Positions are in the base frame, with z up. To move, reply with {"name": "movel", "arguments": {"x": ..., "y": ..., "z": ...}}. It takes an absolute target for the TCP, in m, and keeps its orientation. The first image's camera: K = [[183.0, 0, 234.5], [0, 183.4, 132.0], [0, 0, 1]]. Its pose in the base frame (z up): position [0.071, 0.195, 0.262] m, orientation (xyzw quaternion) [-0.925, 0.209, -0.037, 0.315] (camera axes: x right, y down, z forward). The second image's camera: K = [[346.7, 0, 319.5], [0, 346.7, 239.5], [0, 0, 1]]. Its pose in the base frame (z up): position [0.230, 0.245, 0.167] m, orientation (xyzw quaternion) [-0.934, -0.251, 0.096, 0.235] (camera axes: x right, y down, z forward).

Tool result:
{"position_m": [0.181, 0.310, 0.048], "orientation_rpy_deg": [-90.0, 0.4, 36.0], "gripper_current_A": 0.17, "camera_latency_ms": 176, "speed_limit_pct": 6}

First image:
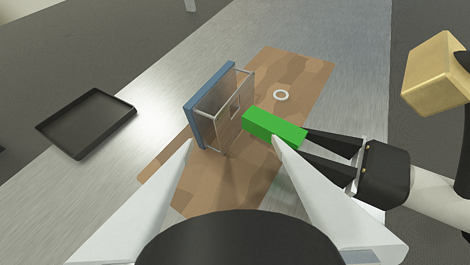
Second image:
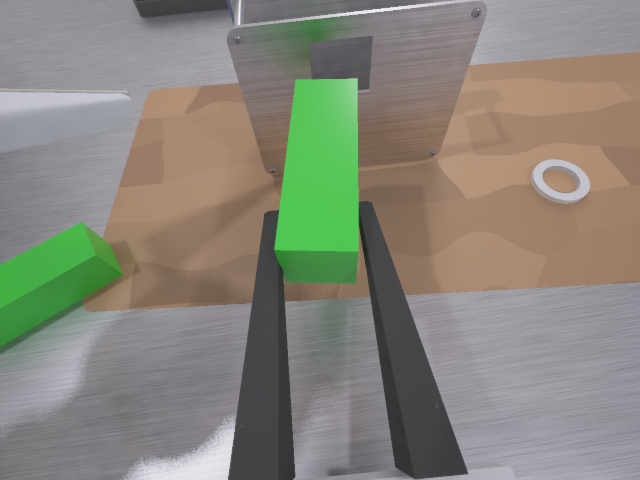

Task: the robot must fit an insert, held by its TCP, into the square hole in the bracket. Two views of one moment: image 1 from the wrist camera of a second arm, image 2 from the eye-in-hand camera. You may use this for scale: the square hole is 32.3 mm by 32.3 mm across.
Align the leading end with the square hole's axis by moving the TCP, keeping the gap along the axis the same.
{"name": "movel", "arguments": {"x": 0.189, "y": 0.316, "z": 0.048}}
